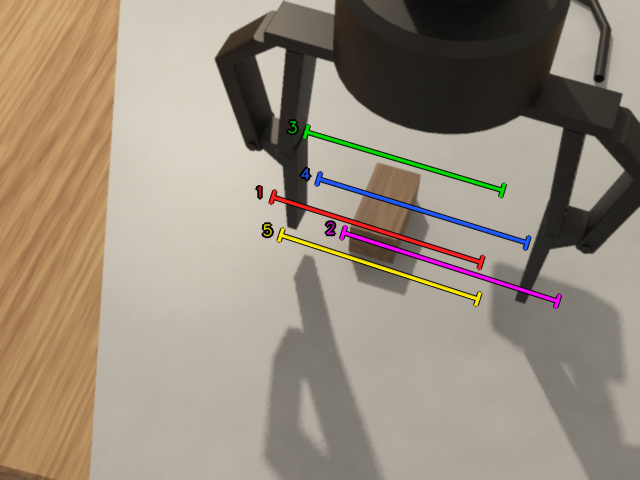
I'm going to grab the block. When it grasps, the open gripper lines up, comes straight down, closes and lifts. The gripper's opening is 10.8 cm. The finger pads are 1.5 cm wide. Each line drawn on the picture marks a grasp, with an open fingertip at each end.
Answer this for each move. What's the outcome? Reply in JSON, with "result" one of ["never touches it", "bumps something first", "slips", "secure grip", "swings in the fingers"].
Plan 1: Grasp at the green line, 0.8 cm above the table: {"result": "never touches it"}
